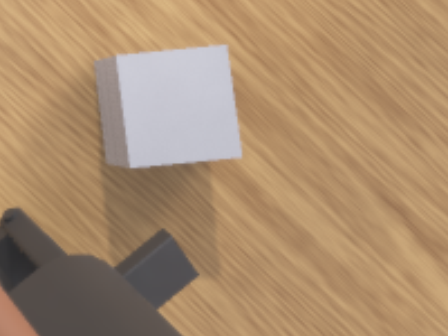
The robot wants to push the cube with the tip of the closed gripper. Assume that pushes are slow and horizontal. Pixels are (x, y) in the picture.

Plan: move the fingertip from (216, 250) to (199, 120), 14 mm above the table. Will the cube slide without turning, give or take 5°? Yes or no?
No
